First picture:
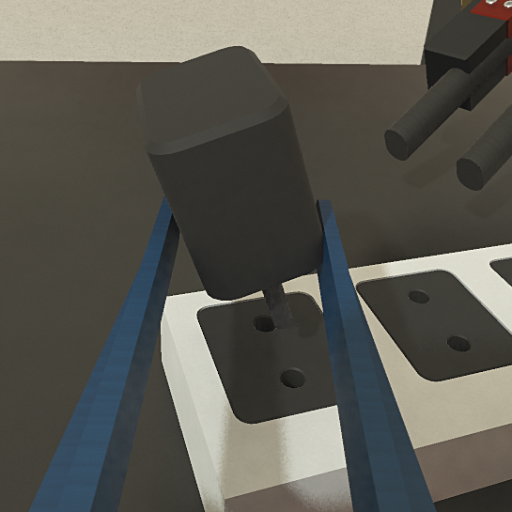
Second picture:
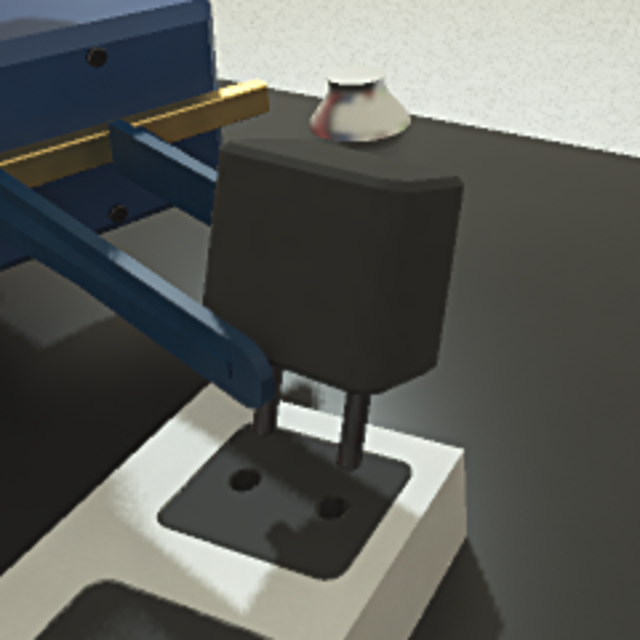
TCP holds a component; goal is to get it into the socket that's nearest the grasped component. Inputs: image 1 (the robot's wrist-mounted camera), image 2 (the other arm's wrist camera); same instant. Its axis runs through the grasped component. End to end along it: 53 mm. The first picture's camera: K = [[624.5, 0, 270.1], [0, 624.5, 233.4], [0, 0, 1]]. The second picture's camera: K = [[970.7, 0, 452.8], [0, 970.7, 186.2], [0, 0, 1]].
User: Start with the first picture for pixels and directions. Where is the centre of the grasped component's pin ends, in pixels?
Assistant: (274, 297)
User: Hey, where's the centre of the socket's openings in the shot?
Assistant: (278, 349)
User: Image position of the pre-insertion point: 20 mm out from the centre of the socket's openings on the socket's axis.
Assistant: (285, 280)
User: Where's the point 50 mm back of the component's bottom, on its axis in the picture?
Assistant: (207, 101)
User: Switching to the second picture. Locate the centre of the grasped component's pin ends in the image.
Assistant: (305, 448)
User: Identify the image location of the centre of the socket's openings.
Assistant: (287, 492)
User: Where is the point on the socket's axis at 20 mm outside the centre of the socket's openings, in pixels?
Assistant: (275, 404)
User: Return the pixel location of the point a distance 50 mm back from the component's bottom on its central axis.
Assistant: (341, 173)
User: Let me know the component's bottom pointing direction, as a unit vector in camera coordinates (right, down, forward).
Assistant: [-0.15, 0.98, 0.15]
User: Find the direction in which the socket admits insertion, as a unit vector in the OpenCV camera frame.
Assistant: [0.03, 0.91, 0.42]
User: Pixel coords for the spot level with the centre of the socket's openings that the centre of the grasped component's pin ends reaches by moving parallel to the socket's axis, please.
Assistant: (311, 499)
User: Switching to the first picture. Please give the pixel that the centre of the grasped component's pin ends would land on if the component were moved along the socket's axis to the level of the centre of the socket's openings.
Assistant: (270, 335)
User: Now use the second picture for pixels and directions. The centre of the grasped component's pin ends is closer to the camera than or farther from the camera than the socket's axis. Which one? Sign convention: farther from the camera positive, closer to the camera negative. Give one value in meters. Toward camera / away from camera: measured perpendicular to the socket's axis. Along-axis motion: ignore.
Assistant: -0.003
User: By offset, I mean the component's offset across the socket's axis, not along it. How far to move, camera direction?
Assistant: 3 mm away from the camera.
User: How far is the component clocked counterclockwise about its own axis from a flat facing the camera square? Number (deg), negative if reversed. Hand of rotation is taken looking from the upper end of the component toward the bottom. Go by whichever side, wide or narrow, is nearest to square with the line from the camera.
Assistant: -34
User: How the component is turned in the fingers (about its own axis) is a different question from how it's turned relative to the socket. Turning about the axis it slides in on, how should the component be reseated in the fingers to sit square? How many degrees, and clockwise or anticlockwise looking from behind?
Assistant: 13 degrees clockwise
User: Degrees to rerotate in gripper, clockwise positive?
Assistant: +13°
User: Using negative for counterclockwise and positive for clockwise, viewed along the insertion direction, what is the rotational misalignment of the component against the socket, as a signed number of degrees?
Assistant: +6°
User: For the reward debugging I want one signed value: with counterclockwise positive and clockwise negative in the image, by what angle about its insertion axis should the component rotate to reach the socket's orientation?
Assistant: 6°
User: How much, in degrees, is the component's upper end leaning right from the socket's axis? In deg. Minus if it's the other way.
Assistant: 14
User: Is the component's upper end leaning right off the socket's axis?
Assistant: Yes
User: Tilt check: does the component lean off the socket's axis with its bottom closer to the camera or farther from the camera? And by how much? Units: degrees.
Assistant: Closer, 14°
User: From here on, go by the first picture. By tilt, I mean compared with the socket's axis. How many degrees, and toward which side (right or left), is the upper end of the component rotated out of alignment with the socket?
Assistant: 19° to the left
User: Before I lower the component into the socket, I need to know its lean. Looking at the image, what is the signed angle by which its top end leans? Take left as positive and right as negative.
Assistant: 19°
